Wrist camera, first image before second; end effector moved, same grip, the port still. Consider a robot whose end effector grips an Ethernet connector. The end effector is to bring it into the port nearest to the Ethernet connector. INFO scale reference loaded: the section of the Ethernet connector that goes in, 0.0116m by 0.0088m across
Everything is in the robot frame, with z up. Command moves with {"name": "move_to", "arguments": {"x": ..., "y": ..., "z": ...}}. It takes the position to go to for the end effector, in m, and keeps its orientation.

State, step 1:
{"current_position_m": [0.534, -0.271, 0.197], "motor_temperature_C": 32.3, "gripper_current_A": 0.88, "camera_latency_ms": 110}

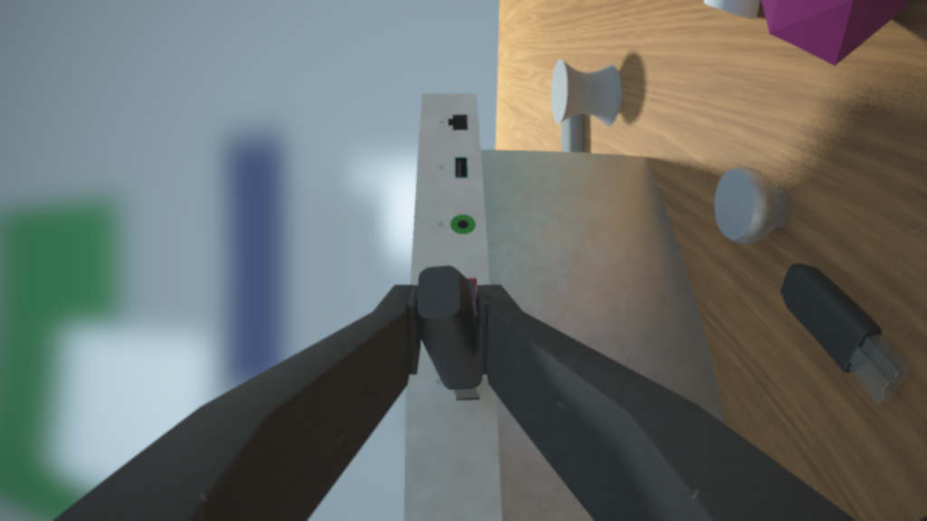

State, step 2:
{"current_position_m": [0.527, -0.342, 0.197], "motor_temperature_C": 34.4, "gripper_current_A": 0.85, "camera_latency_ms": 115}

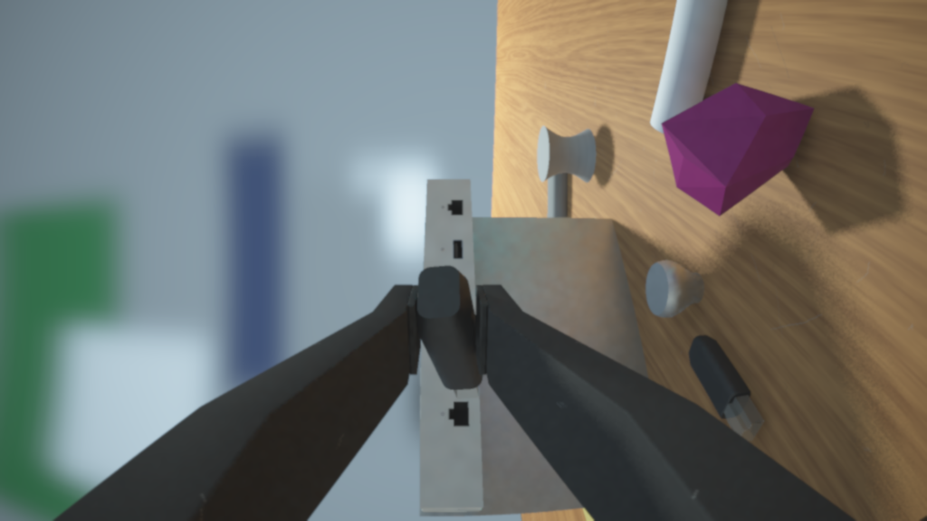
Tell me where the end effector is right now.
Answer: [0.527, -0.342, 0.197]

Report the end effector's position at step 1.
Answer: [0.534, -0.271, 0.197]
